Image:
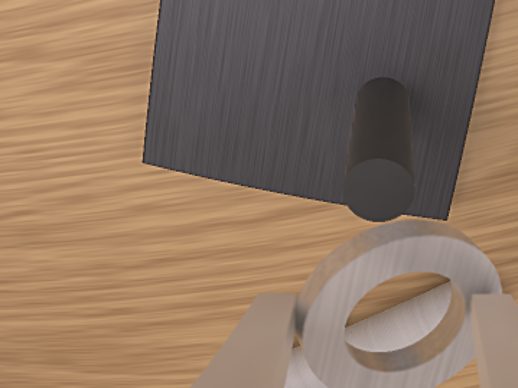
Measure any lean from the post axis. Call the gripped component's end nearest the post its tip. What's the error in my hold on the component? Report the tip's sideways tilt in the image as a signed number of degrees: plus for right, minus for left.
-20°
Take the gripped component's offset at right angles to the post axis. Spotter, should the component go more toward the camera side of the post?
Yes
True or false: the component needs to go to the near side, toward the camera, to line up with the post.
True
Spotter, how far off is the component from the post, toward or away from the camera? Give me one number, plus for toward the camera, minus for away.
-1 mm
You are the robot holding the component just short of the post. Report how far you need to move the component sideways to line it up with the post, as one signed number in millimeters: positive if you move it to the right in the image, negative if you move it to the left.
-3 mm
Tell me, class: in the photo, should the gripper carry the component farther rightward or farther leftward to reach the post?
It should carry it farther leftward.
